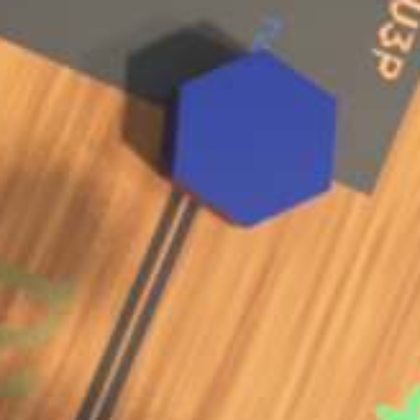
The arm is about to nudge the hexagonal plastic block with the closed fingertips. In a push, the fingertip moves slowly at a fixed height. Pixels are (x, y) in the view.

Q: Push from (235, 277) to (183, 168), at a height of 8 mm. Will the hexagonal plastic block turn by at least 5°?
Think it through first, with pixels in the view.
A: In the view, it goes mostly up.
The center of mass is at (245, 139).
The push's line passes left of the center of mass.
Pushing up, left of the center of mass, turns it clockwise.
Answer: Yes
